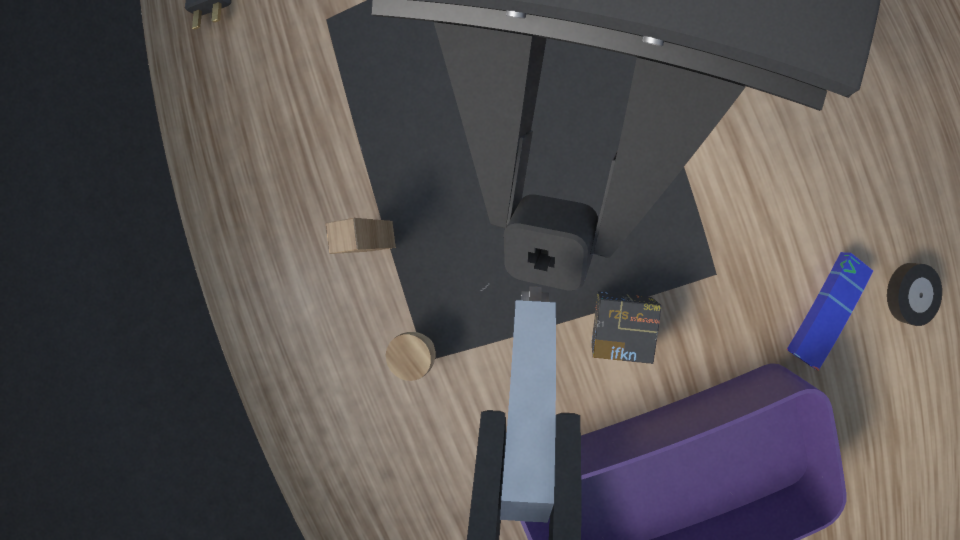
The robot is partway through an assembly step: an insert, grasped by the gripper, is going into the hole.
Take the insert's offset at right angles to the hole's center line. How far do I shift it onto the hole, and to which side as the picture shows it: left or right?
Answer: 2.2 mm to the left

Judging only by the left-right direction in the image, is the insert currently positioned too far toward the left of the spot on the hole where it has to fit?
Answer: No

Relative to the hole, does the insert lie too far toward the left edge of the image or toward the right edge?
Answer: It lies too far toward the right edge.

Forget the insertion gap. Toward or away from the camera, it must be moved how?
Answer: Away from the camera

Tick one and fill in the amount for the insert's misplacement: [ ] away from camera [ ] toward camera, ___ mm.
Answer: Toward camera, 3.2 mm

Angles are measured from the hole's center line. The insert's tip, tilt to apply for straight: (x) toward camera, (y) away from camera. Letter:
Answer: x

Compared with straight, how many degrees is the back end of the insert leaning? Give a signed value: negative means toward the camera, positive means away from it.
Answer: -3°

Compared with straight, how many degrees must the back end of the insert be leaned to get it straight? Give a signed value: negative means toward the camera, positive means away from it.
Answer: +3°

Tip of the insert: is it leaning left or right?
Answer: Left.
